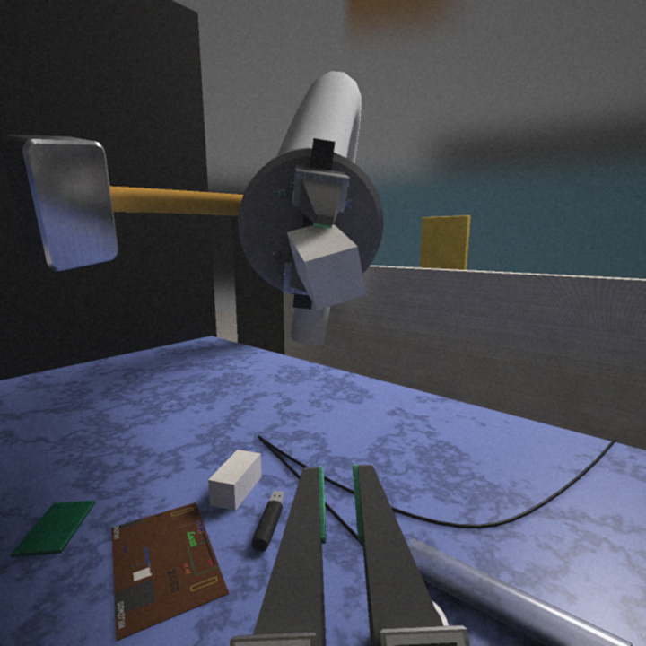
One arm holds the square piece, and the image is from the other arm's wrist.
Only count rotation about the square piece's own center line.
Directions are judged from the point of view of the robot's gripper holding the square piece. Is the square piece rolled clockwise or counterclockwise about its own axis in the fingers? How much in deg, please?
clockwise, 21 deg
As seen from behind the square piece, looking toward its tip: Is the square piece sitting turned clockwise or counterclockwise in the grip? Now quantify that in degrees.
clockwise, 21 deg
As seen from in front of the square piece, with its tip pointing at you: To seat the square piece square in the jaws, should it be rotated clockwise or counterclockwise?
clockwise
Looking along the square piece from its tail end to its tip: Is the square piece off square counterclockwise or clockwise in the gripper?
clockwise
